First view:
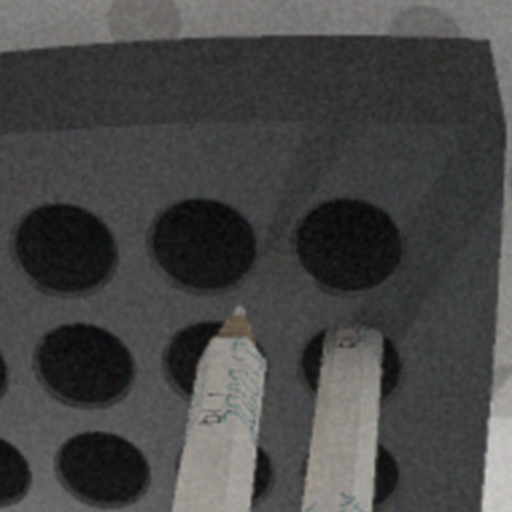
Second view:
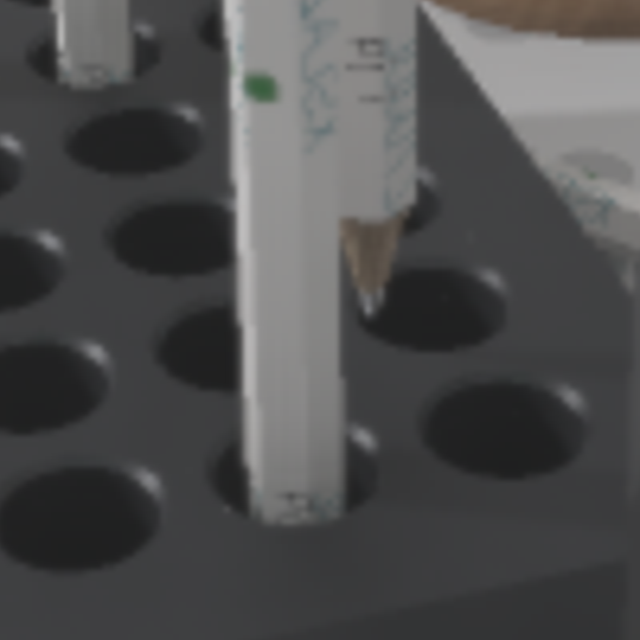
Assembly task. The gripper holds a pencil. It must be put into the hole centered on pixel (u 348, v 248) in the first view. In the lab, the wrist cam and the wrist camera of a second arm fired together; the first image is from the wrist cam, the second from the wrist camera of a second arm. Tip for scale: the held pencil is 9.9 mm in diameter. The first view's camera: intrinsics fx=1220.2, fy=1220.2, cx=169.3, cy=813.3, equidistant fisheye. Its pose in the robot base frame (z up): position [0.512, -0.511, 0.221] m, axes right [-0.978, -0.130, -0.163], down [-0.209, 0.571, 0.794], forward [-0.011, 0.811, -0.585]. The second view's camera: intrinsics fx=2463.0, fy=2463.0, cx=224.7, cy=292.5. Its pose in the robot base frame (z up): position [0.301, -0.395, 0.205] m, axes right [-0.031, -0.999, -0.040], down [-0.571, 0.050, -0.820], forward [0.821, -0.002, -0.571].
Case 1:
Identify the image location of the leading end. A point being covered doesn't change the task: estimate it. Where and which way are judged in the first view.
[240, 308]
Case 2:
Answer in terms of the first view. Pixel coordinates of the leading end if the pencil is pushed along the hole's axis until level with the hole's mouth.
[243, 295]
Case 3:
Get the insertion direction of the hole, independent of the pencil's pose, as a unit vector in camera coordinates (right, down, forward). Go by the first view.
[0.16, -0.79, 0.59]
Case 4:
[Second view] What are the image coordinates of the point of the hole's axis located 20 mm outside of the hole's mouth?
[510, 263]
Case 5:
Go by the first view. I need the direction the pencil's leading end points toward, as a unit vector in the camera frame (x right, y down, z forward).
[0.12, -0.81, 0.57]
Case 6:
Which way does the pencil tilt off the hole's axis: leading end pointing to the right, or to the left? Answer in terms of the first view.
left
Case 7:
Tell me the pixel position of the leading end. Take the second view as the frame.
[371, 313]
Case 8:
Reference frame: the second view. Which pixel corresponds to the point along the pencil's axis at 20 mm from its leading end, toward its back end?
[368, 160]
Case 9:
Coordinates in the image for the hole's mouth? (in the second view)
[505, 422]
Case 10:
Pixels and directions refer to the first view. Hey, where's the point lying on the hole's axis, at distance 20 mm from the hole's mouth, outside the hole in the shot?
[341, 309]
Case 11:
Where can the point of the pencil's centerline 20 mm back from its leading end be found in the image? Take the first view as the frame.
[230, 378]
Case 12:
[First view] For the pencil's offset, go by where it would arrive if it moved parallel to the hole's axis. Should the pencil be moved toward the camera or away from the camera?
toward the camera
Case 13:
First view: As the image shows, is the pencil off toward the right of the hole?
No
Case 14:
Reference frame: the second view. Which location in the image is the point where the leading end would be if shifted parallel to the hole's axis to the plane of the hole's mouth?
[371, 347]
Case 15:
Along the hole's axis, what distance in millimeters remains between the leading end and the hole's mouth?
4.5 mm
